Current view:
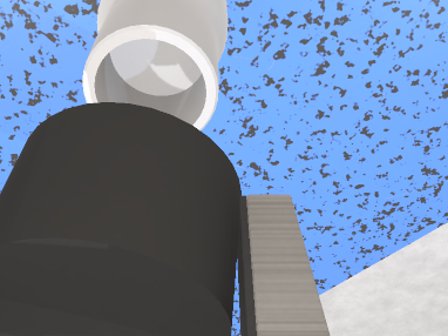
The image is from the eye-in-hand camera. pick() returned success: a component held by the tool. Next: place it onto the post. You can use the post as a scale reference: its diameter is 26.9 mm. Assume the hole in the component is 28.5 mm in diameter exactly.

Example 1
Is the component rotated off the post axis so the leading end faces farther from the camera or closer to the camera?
closer
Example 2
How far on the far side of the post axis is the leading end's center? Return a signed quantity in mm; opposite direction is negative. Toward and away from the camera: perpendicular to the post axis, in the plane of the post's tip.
0.3
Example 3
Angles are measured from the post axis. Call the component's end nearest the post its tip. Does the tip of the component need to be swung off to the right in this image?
No.
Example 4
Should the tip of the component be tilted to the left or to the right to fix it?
The tip should be tilted to the left.
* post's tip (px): (150,92)
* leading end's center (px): (132,189)
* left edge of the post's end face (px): (85,78)
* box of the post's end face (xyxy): [85, 28, 215, 146]
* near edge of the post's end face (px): (162,30)
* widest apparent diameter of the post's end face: 132 px
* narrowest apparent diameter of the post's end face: 115 px
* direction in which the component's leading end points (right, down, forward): [0.09, -0.74, 0.67]
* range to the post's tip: 10.4 cm
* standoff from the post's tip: 29.9 mm
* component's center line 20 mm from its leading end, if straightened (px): (113,292)
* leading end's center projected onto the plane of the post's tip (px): (150,93)
